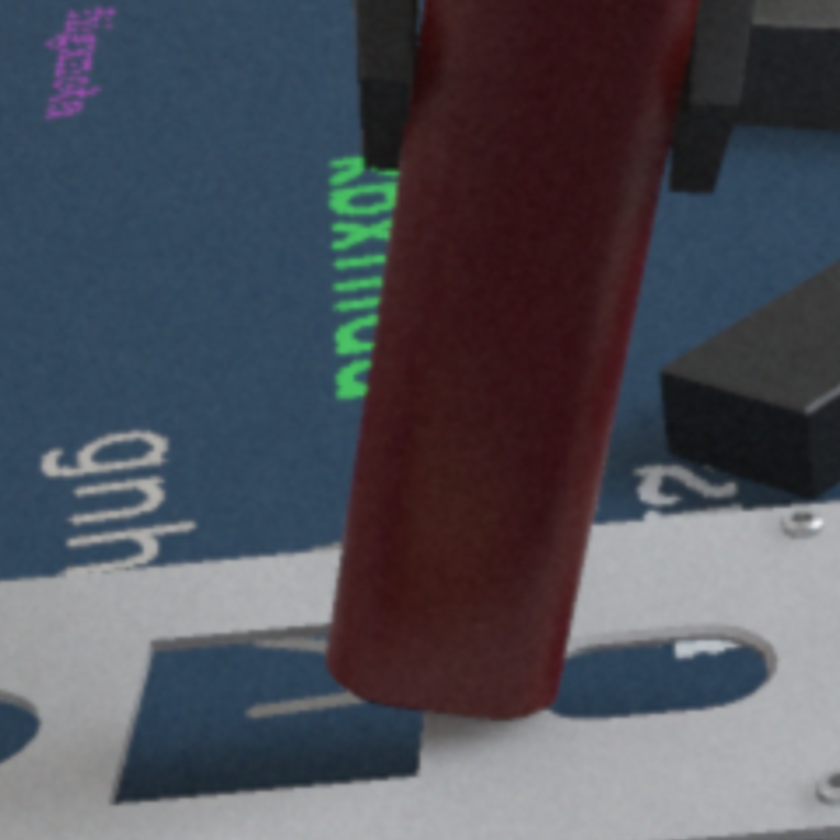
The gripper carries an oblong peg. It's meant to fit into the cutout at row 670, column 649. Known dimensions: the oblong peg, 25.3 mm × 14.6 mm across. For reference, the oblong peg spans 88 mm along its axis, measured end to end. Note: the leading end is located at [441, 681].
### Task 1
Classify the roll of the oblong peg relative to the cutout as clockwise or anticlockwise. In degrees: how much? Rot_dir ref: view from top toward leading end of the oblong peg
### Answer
1.4 deg anticlockwise
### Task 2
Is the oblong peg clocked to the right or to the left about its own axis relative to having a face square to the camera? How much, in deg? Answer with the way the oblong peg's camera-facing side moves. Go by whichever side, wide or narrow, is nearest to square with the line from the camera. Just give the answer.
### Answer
4.6 deg right
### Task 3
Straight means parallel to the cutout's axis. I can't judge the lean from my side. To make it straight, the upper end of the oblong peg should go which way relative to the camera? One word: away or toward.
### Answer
away
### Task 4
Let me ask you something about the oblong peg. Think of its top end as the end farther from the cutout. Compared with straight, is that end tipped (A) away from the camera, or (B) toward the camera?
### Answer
B
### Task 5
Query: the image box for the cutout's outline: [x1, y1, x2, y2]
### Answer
[532, 628, 767, 714]
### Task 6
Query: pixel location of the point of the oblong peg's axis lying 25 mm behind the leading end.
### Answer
[476, 481]
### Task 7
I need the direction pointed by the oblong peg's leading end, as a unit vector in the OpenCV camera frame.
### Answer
[-0.17, 0.85, 0.50]
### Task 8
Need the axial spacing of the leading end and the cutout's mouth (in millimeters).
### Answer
3
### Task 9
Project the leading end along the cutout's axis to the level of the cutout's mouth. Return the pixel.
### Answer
[445, 707]
